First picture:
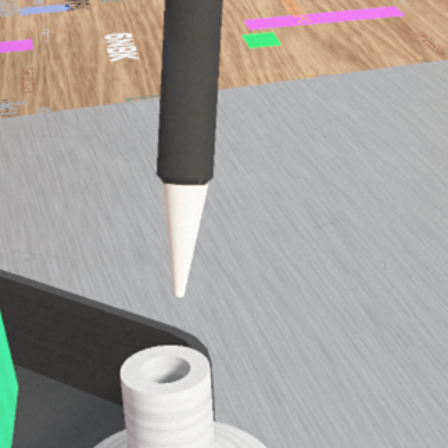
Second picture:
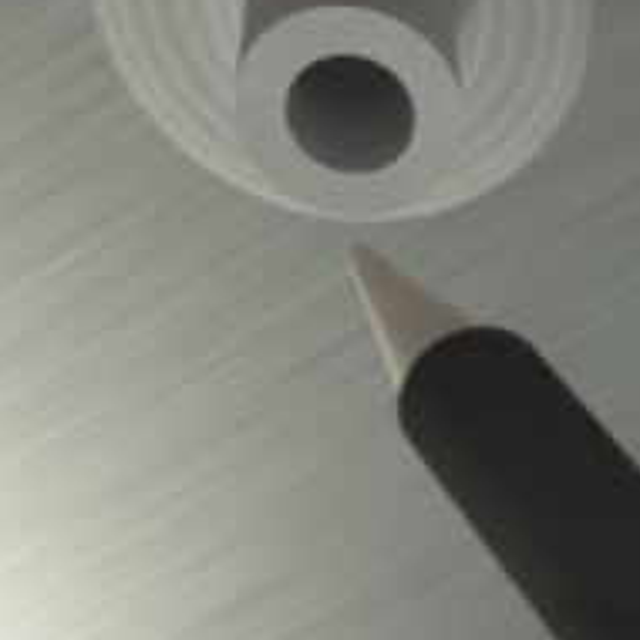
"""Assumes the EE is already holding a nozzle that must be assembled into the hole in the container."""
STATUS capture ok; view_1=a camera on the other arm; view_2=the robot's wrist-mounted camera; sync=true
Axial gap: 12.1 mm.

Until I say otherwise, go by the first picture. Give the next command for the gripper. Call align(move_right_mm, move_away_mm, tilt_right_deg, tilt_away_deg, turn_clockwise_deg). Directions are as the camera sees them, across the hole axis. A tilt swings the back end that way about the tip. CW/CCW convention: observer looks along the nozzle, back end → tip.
align(-2.7, 0.9, -7, -18, 0)
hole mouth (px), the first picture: [165, 369]
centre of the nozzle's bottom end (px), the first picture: [178, 295]
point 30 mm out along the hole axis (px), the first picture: [148, 173]
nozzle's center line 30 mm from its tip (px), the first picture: [190, 72]
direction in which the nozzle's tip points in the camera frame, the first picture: [-0.06, 0.99, 0.15]
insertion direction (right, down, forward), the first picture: [0.05, 0.89, 0.45]
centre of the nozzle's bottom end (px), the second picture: [358, 254]
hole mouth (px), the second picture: [350, 115]
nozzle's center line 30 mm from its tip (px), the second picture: [591, 542]
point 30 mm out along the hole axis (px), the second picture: [350, 372]
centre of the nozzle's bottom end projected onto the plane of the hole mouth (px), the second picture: [358, 161]
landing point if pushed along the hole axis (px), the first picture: [184, 371]
